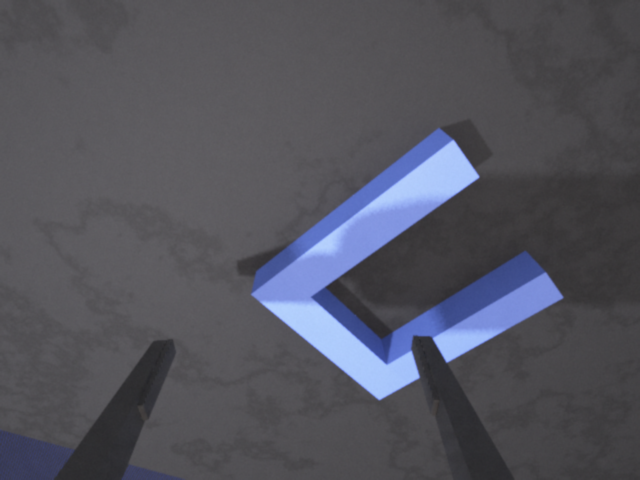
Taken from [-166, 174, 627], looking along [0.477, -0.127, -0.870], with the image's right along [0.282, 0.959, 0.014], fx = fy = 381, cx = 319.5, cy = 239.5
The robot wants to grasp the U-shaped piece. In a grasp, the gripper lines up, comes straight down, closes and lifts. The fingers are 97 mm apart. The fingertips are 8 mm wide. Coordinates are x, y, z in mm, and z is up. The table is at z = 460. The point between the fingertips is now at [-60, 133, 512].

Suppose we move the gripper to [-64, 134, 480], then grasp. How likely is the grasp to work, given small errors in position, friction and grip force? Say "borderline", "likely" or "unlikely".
borderline

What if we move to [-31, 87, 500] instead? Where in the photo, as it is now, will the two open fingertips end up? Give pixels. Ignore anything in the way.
[123, 390] and [322, 387]

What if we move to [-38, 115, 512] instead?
[159, 388] and [379, 384]

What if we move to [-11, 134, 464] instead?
[241, 344] and [408, 341]
